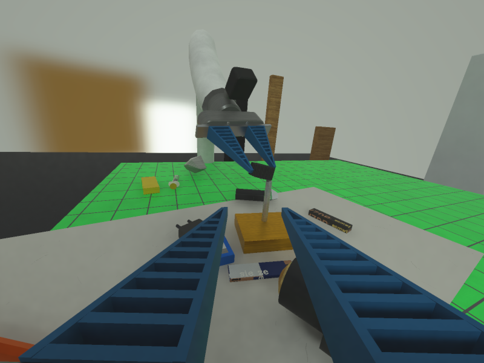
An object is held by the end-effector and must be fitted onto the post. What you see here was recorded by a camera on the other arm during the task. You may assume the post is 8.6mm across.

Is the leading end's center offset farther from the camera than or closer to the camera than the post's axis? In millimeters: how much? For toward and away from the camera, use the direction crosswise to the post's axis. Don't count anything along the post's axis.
Hard to tell from this view: somewhere between 14.0 mm closer and 6.0 mm farther. A closer look or another angle would help.
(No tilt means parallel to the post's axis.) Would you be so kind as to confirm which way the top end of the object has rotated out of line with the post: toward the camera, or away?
Away
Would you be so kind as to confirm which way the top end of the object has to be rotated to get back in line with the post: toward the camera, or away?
Toward
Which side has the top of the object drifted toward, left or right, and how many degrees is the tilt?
Right, 9°
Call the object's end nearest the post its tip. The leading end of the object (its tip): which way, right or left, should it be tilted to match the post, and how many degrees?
Right, 9°
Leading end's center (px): [260, 176]
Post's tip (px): [269, 180]
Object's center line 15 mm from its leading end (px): [263, 166]
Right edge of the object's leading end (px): [271, 179]
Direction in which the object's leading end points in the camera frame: [-0.25, 0.95, 0.18]
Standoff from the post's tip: 5.6 mm
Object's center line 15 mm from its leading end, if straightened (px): [261, 166]
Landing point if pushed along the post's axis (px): [259, 180]
